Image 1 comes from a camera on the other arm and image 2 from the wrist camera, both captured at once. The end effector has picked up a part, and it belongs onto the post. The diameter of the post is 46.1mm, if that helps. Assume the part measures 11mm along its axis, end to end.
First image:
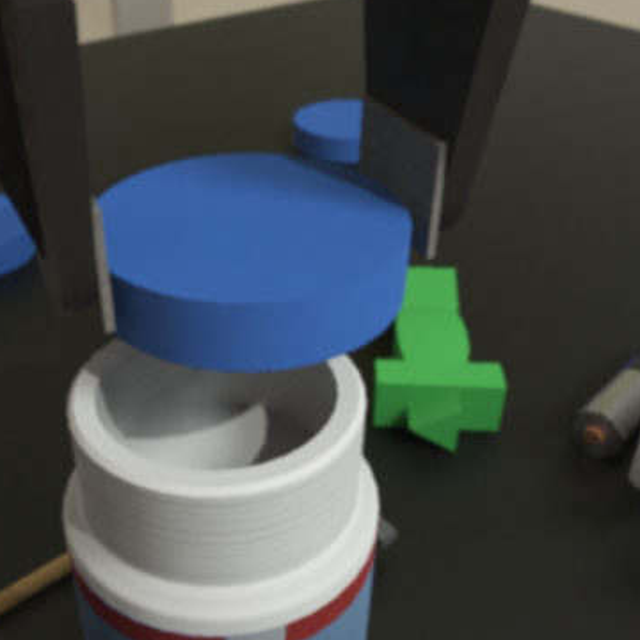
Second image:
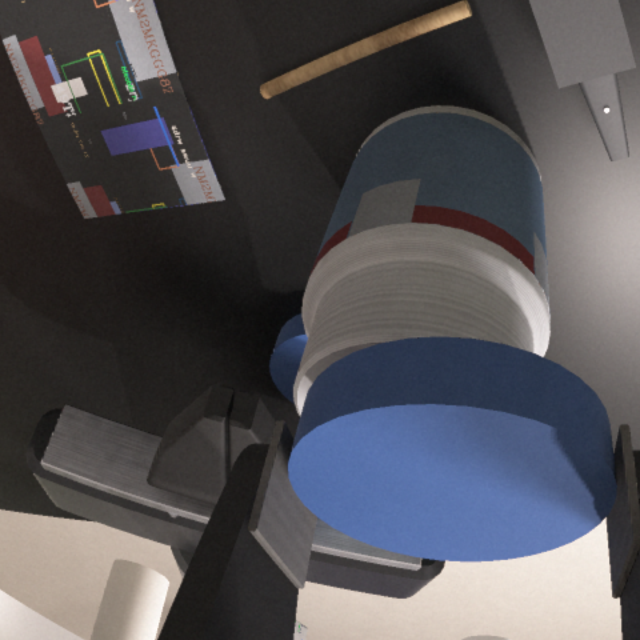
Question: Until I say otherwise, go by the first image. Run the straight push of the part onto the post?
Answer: No. Shift the part 5 mm left and 13 mm towards the camera. Then slide it straight on.
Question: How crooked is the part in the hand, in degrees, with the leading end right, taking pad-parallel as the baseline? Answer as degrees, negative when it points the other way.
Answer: 0
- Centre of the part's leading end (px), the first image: (247, 281)
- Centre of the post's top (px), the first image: (216, 387)
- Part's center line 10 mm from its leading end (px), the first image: (246, 225)
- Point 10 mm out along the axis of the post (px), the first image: (214, 334)
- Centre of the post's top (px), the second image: (412, 420)
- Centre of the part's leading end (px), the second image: (455, 439)
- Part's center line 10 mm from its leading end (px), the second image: (451, 492)
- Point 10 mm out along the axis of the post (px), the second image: (406, 465)
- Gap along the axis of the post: 11 mm
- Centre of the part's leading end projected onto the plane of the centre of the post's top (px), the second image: (459, 386)
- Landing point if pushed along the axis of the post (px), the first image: (248, 337)
